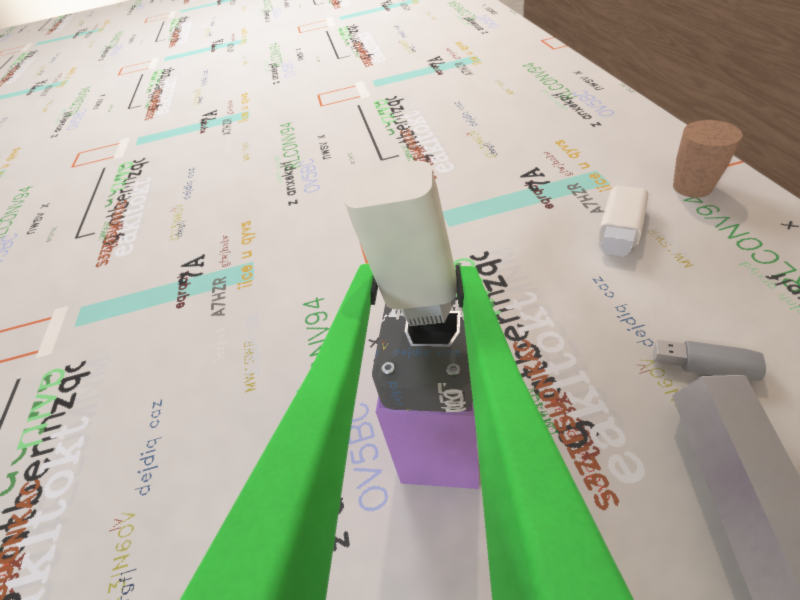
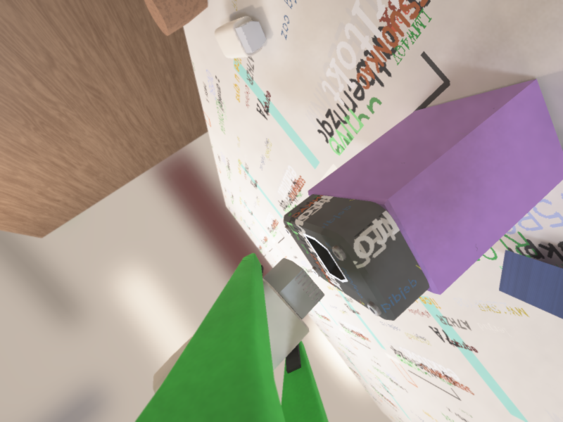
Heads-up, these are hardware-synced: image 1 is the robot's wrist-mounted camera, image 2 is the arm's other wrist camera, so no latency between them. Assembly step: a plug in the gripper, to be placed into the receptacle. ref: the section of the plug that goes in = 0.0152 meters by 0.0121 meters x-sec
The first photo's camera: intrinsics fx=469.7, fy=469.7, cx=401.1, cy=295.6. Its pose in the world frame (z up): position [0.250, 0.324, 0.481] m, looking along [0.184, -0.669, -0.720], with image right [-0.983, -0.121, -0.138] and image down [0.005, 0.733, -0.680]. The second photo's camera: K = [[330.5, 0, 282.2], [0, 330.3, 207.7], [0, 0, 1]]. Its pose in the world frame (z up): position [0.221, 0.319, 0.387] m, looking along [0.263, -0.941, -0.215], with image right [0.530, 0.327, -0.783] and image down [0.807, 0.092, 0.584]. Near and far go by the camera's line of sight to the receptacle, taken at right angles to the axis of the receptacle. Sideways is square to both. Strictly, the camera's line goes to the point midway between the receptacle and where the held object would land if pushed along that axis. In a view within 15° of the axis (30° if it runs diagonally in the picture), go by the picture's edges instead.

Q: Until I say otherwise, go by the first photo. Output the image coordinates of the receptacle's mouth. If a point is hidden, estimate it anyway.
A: (432, 328)
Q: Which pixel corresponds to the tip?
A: (427, 308)
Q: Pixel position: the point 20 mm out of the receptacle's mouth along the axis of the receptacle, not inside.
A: (425, 284)
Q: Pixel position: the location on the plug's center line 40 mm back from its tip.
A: (396, 210)
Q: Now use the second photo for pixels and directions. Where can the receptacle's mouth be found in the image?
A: (326, 259)
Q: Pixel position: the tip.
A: (306, 277)
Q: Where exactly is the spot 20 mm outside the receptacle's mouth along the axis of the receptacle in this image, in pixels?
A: (275, 301)
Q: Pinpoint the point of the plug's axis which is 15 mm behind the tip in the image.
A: (270, 314)
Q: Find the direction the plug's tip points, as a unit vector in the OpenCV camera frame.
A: [0.71, -0.66, 0.26]
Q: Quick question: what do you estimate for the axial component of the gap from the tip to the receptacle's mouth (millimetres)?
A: 8.4 mm
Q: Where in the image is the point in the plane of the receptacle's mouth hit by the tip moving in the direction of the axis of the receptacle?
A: (326, 260)
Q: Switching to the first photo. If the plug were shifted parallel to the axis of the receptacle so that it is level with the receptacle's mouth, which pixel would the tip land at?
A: (429, 325)
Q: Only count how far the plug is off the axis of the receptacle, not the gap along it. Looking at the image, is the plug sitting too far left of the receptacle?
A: Yes
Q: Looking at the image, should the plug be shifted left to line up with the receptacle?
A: No
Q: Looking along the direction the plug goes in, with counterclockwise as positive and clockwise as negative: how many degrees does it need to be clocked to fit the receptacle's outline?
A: -4°
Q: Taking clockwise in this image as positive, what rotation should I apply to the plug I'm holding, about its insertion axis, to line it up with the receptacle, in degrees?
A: +4°
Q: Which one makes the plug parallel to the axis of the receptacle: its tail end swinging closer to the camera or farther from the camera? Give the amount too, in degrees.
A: Farther, 3 degrees
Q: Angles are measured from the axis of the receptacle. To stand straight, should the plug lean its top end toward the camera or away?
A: away
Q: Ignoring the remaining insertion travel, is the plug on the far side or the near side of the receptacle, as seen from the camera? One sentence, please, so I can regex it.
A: It is on the far side.
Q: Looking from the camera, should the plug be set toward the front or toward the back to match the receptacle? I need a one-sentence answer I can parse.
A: It should be set toward the front.
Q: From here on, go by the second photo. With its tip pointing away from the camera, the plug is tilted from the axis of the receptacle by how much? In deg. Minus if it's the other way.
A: 1
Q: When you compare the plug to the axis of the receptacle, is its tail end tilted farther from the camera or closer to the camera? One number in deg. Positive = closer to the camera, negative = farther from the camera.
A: 1
